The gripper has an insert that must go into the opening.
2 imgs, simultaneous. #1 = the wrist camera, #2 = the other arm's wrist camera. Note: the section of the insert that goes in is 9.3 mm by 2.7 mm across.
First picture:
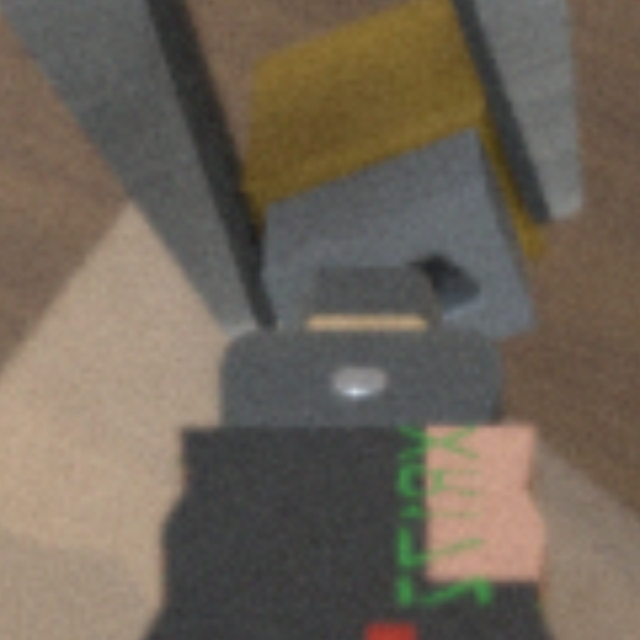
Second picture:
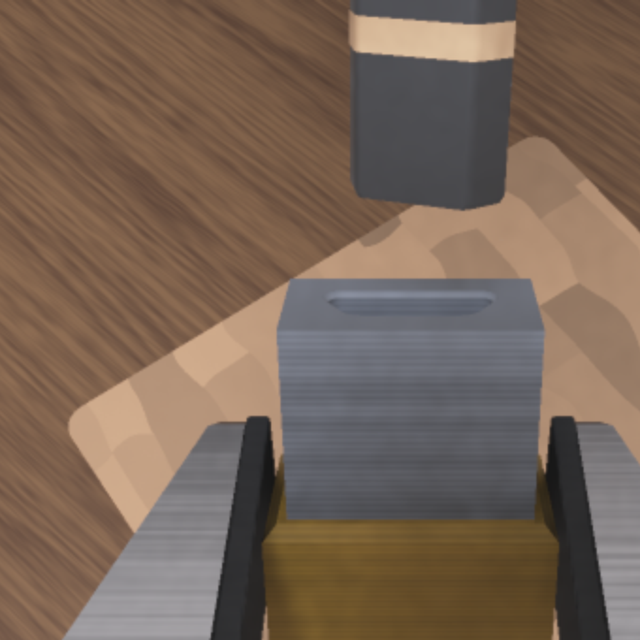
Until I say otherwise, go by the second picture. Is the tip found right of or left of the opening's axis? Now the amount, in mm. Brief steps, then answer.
Tip at [418, 198], opening at [410, 302]
Gap along the axis ≈ 7.9 mm
Pushed straight in, it lands at [418, 330]
Its miss has a component of 7.8 px right
Scale that way ≈ 16.37 px/mm
Offset = 7.8 / 16.37 = 0.5 mm
Answer: 0.5 mm right
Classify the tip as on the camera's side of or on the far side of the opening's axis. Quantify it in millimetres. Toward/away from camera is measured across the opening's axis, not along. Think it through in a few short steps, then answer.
The second picture: tip at [418, 198], opening at [410, 302]
The first picture: tip at [368, 287], opening at [399, 301]
Let g be the gap along the axis, d the offset away from the second picture's camera, and s the offset to the right in the second picture
s ≈ 0.5 mm
In the second picture it looks 5.8 mm out along the axis: 0.94 g + 0.34 d = 5.8
In the first picture it looks -1.0 mm out along the axis: 0.38 g + 0.88 d + 0.28 s = -1.0
Solving: g = 7.9 mm, d = -4.7 mm
Answer: 4.7 mm to the camera's side
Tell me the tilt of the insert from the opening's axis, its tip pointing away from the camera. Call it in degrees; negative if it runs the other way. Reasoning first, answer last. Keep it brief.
Tip at [418, 198]
10 mm back along its center line: [424, 9]
If it were straight, that would be at [419, 8]
The difference has a component of 0.1 px towards the camera
At about 2.42 px/mm, that's 0.1 / 2.42 = 0.0 mm
Its tail end leans asin(0.0 / 10) = 0° that way
Answer: 0
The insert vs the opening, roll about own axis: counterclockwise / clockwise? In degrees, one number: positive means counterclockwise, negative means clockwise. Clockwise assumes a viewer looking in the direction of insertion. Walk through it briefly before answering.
Across its tip, its midline runs from [348, 189] to [491, 207]
Matched to the opening, that would run from [342, 196] to [495, 200]
So it's rolled about 20° clockwise
Answer: -20
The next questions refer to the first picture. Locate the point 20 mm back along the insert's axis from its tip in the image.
[363, 434]
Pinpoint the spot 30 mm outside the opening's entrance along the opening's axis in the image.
[411, 528]
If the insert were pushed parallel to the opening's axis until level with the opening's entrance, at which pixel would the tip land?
[367, 238]
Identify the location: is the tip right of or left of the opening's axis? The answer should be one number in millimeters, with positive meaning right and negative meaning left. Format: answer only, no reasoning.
-2.0
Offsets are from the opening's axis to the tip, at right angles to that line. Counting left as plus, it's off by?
2.0 mm
